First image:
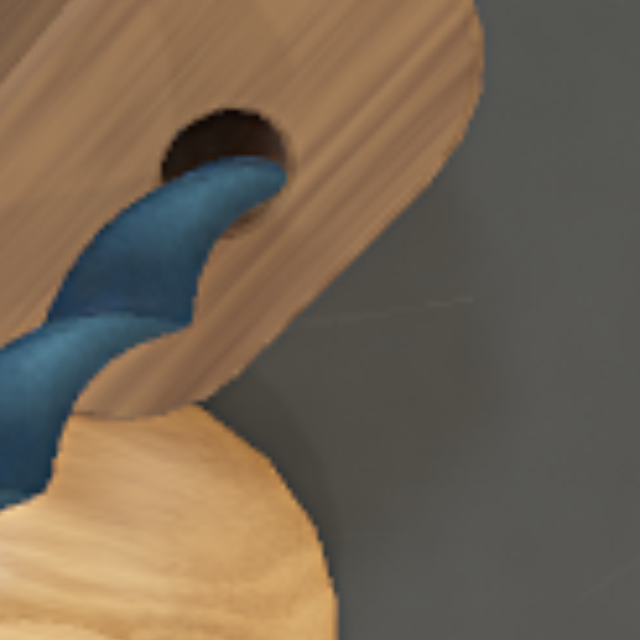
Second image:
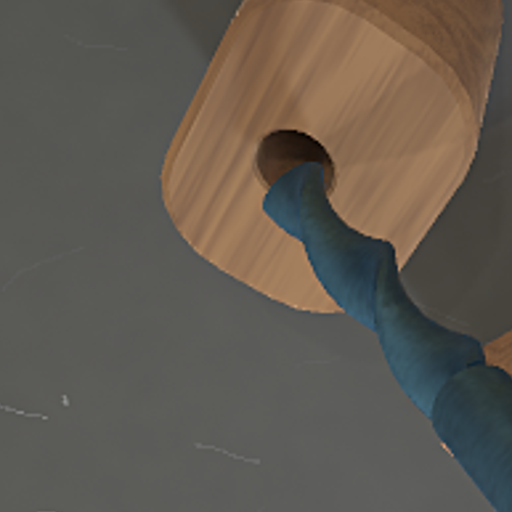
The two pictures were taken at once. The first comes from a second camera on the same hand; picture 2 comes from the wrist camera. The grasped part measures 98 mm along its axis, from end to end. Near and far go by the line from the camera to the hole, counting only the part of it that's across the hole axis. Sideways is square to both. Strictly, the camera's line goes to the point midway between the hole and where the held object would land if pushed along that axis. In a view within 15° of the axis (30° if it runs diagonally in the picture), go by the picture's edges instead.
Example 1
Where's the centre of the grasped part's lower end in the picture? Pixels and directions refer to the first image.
[229, 185]

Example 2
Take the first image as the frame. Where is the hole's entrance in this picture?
[225, 174]

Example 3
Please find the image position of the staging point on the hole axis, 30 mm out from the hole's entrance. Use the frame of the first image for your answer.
[297, 364]

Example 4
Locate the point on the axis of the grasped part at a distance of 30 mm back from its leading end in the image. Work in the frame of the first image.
[58, 371]

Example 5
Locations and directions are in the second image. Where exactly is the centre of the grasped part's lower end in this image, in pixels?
[292, 187]

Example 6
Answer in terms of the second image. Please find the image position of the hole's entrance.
[294, 168]

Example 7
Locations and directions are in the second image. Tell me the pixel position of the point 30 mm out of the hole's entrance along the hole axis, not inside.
[238, 304]

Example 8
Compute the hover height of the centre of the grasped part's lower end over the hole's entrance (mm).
4 mm

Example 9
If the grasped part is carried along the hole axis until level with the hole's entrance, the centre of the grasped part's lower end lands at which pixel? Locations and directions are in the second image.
[298, 173]

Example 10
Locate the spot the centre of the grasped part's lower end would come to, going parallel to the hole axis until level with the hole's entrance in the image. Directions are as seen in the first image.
[221, 165]

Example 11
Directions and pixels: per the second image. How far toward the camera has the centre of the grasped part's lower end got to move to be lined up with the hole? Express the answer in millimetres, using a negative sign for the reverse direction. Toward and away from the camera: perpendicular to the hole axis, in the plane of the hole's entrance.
0

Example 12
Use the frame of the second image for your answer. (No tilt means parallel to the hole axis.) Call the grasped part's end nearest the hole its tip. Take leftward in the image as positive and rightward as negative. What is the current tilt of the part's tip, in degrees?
24.9°

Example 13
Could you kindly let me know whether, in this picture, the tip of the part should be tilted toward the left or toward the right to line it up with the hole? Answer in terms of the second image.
The tip should be tilted toward the right.

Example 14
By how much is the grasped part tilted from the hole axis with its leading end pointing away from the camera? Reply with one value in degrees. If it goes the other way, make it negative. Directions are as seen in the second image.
20.3

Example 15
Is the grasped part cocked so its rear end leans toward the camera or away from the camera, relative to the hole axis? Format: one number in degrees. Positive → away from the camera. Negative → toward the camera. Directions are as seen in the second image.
-20.3

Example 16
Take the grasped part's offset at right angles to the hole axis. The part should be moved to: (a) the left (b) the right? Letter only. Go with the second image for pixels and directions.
a

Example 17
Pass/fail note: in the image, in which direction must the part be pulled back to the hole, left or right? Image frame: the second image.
Left

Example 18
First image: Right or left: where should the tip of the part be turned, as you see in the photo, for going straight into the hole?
left
